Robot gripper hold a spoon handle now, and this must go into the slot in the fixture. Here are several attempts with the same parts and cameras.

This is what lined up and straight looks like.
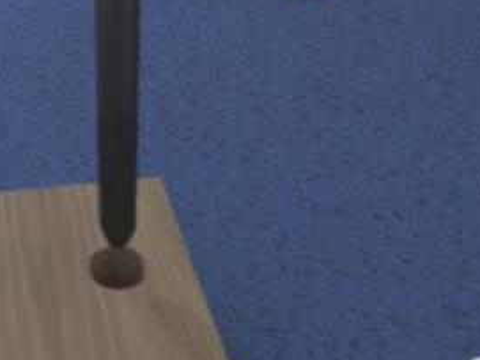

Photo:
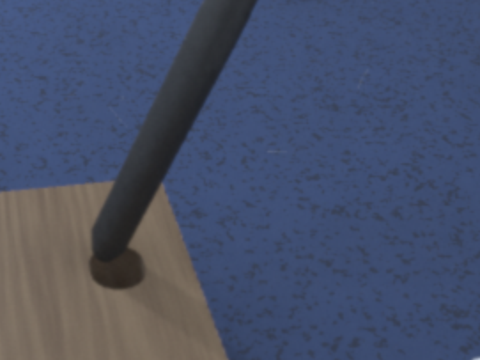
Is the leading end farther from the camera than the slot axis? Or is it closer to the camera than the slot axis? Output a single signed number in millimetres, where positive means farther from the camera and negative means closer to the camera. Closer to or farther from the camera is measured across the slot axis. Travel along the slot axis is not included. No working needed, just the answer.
3

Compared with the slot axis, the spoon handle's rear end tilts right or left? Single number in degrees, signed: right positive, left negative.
23

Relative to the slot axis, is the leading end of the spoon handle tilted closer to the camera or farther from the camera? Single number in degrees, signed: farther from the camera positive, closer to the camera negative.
-2

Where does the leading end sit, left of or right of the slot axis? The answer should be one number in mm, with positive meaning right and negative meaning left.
-3

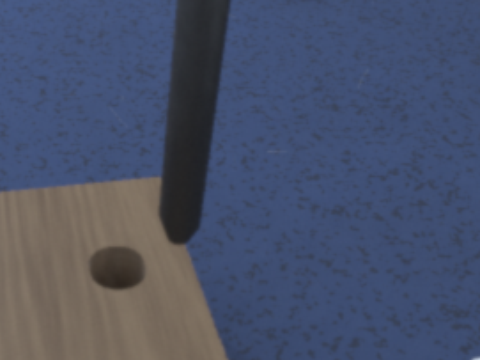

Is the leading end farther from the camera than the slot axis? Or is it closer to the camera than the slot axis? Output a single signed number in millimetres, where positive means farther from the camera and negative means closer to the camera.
-6

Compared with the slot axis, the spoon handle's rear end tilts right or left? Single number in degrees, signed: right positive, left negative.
2

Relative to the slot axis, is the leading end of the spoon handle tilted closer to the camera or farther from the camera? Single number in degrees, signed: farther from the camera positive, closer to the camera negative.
1

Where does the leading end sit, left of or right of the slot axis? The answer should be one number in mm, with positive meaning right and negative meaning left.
12

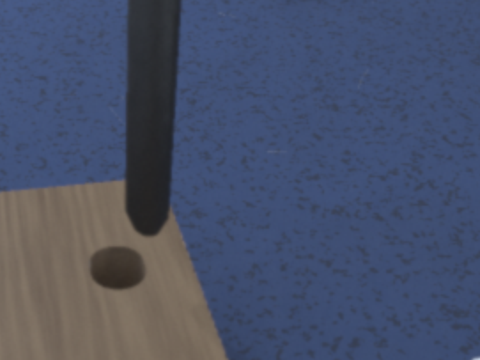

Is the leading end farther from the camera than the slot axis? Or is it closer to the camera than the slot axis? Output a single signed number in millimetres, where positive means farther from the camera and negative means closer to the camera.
1

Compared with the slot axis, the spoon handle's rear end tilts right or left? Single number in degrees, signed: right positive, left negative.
0

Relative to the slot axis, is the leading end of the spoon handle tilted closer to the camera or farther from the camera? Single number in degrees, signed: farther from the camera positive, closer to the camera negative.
-3

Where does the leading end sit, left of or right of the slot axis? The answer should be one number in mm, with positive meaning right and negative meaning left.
6

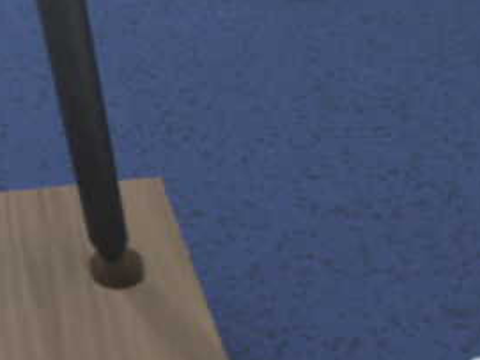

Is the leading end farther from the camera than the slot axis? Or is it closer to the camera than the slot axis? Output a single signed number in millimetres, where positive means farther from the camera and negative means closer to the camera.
1

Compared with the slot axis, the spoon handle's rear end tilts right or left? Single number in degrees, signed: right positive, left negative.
-9

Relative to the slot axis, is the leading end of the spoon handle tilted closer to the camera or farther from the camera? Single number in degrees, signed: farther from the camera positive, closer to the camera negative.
-3

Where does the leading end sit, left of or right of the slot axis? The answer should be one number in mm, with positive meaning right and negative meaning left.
-1

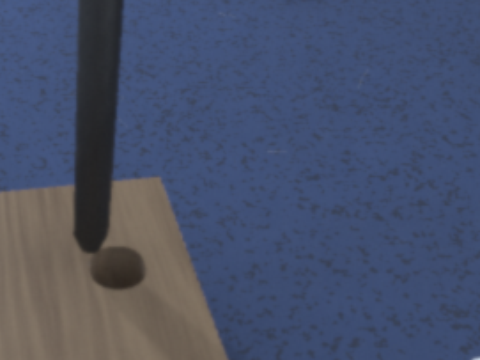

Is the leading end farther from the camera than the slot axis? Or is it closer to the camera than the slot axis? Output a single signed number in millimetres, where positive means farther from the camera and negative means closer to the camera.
2

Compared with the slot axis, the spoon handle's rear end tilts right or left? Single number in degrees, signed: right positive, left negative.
3

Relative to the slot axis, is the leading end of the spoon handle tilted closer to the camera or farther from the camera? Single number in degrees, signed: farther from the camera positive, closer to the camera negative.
1

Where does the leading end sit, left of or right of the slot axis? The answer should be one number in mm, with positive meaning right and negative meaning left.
-6

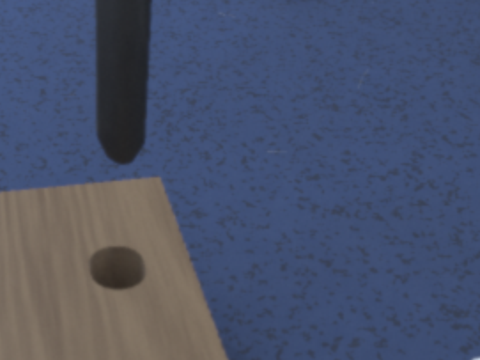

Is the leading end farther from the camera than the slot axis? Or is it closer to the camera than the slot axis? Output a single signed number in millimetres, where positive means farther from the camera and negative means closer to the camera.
-2

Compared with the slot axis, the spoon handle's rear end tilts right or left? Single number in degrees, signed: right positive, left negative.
1

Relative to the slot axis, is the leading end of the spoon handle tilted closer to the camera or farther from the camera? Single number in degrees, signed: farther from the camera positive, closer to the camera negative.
2

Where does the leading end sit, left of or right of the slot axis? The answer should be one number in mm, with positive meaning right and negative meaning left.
1
